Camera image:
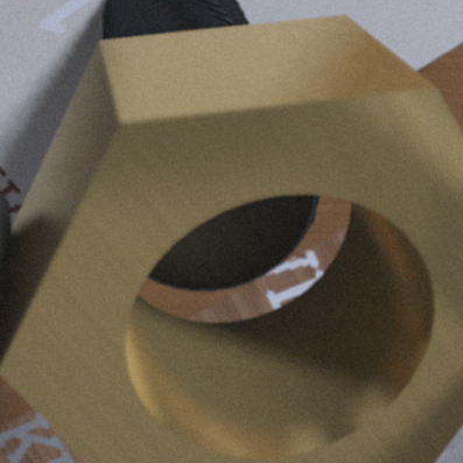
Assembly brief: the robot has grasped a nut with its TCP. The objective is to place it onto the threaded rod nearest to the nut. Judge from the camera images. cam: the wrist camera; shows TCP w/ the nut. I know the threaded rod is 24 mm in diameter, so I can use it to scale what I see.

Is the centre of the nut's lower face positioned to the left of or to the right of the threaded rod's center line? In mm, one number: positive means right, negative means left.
2
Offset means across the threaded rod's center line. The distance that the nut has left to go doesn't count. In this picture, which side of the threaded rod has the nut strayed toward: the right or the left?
It has strayed toward the right.
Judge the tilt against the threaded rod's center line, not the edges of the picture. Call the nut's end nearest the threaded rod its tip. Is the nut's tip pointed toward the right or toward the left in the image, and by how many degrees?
Toward the left, 5°
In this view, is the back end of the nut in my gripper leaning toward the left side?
No
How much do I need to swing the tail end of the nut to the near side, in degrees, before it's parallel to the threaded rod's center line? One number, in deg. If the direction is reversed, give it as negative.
1
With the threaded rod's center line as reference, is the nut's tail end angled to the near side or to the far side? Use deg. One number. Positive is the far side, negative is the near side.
1
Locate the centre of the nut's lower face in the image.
(229, 217)
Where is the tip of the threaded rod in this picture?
(208, 199)
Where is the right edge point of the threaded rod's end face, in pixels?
(312, 175)
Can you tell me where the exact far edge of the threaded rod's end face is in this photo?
(229, 287)
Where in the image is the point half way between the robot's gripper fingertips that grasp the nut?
(244, 247)
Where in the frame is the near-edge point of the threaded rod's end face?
(185, 103)
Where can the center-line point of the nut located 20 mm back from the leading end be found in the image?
(280, 332)
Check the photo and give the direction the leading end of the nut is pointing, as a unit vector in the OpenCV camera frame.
[-0.10, -0.43, 0.90]
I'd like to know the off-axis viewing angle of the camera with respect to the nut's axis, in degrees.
30°
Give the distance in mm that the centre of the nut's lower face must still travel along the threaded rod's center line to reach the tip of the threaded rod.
5 mm
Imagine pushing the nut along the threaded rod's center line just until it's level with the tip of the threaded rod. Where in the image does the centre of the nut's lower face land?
(224, 197)
